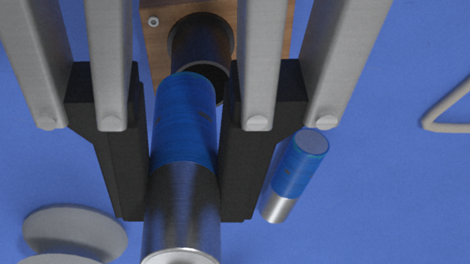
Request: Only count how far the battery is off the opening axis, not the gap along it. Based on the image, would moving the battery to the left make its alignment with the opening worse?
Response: Yes
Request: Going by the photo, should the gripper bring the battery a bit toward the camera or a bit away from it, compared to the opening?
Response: A bit away from the camera, 11 mm.
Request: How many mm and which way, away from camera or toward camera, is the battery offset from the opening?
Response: 11 mm toward the camera.
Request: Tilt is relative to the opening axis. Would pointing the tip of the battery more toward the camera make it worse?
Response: No
